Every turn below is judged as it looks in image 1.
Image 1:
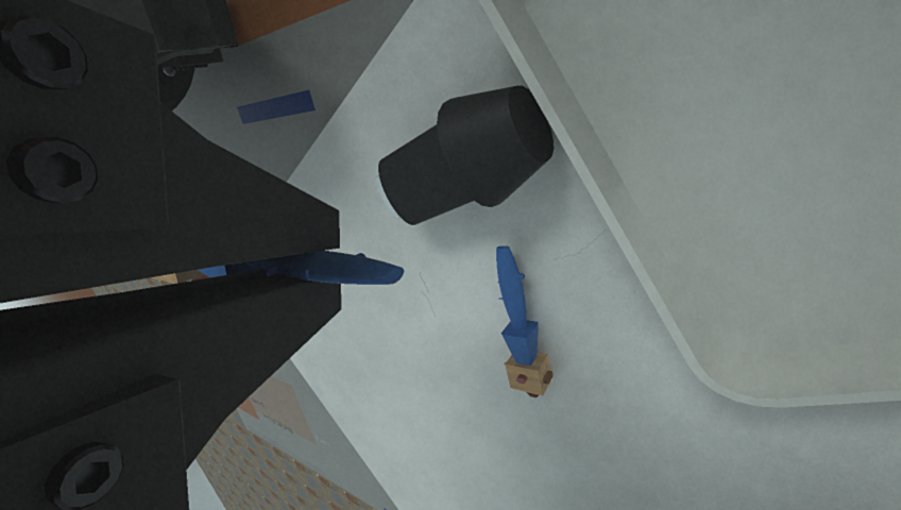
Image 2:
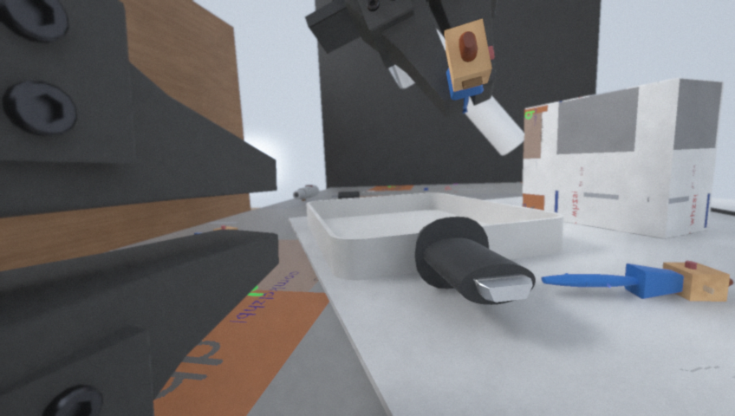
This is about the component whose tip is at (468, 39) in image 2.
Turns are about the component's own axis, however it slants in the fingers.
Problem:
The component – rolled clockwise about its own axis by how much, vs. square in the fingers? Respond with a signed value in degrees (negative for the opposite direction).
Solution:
-10
